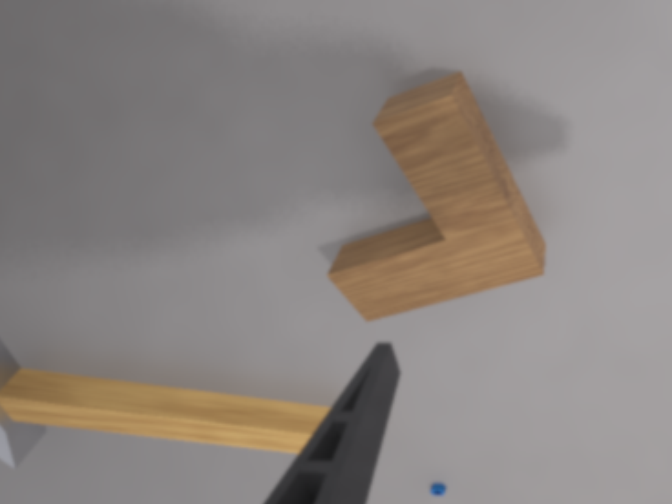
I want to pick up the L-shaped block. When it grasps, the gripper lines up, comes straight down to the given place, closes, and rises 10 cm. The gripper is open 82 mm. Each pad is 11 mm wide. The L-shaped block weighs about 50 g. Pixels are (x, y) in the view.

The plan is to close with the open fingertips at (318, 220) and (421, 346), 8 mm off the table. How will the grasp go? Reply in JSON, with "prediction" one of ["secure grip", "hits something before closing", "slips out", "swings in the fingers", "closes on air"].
{"prediction": "secure grip"}
